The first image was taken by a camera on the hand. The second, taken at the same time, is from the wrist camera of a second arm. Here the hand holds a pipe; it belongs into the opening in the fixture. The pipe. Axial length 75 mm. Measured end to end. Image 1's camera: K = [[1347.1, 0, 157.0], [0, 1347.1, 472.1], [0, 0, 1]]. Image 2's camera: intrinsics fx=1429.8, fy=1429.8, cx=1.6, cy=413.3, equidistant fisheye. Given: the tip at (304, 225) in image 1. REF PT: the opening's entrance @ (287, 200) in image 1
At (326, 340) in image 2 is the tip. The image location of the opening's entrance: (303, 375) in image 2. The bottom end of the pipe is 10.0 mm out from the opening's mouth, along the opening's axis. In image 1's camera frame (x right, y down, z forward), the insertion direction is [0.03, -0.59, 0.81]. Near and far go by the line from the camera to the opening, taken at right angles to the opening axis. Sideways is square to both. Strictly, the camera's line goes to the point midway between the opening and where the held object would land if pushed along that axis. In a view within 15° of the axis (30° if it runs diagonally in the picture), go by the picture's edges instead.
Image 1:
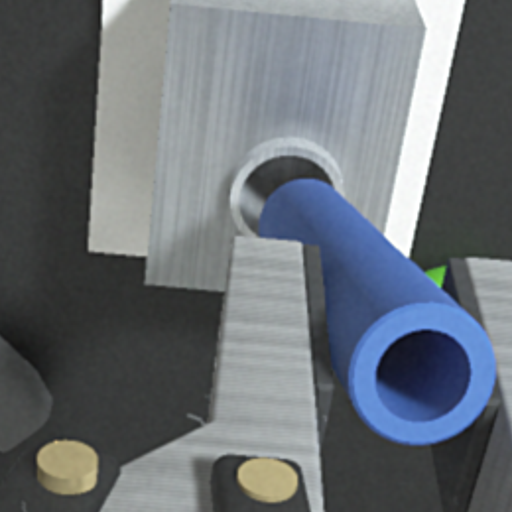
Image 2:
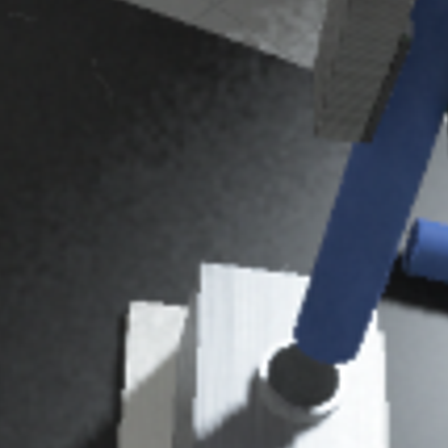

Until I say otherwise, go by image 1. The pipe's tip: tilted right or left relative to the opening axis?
left
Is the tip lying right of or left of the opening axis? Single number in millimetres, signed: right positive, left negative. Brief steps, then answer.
Tip at (304, 225), opening at (287, 200)
Gap along the axis ≈ 10.0 mm
Pushed straight in, it lands at (300, 194)
Its miss has a component of 14.1 px right
Scale that way ≈ 7.02 px/mm
Offset = 14.1 / 7.02 = 2.0 mm
So: 2.0
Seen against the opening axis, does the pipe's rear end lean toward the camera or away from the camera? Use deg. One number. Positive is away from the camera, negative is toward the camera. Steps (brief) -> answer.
Tip at (304, 225)
50 mm back along its center line: (370, 309)
If it were straight, that would be at (329, 430)
The difference has a component of 105.3 px toward the camera
At about 8.08 px/mm, that's 105.3 / 8.08 = 13.0 mm
Its rear end leans asin(13.0 / 50) = 15° that way, so its tip points away from the camera
So: -15
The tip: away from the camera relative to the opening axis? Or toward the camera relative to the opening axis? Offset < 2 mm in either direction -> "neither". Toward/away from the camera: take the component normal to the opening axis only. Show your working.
Image 1: tip at (304, 225), opening at (287, 200)
Image 2: tip at (326, 340), opening at (303, 375)
Let g be the gap along the axis, d the offset away from image 1's camera, and s the offset to the right in image 1
s ≈ 2.0 mm
In image 1 it looks 3.6 mm out along the axis: 0.42 g + 0.91 d - 0.01 s = 3.6
In image 2 it looks 7.2 mm out along the axis: 0.58 g - 0.68 d + 0.45 s = 7.2
Solving: g = 10.1 mm, d = -0.7 mm
So: neither
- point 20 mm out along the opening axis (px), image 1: (293, 265)
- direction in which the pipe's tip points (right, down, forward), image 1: [-0.03, -0.34, 0.94]
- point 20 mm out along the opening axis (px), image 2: (330, 312)
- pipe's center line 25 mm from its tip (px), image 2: (365, 227)
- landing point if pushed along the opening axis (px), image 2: (313, 371)
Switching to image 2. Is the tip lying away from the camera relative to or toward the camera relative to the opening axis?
away
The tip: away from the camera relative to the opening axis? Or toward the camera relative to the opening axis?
away
